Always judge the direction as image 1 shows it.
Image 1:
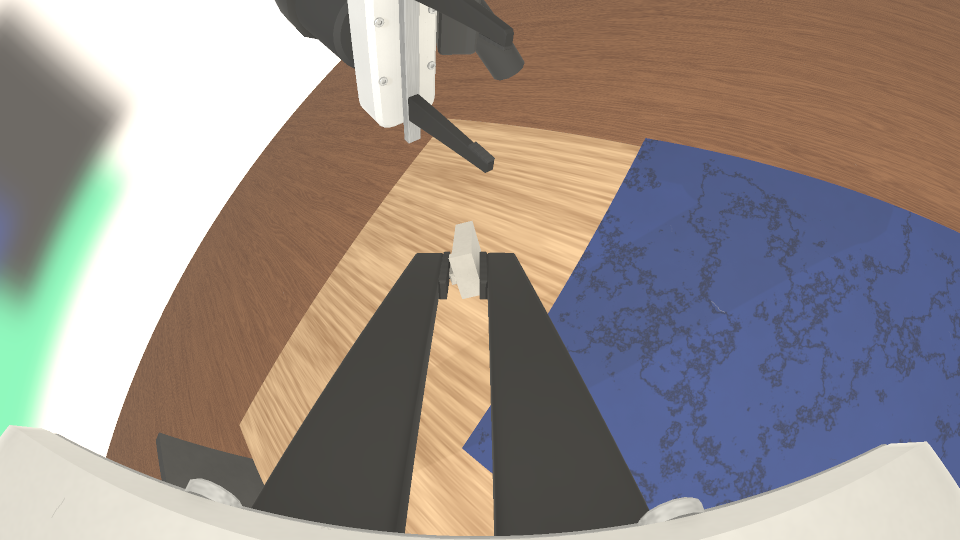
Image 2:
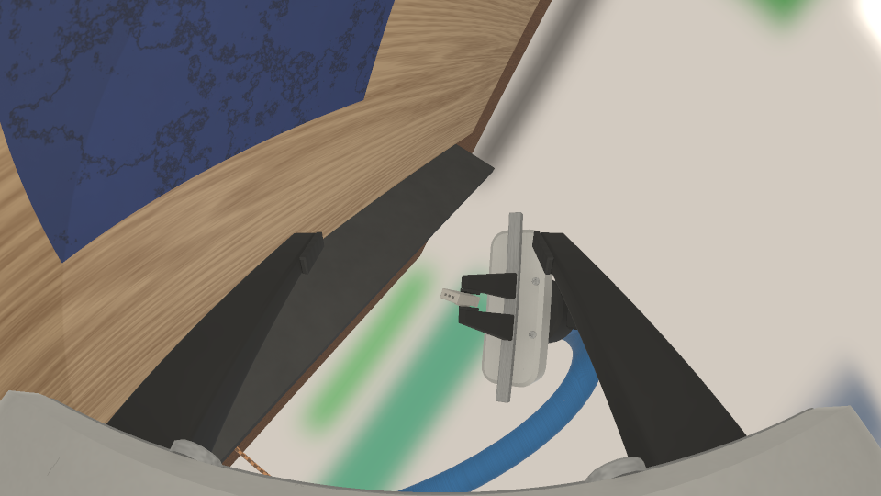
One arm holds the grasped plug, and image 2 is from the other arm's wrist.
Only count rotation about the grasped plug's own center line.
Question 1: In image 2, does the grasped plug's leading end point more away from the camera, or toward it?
toward
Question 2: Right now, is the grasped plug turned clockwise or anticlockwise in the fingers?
anticlockwise
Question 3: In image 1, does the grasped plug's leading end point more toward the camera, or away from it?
away
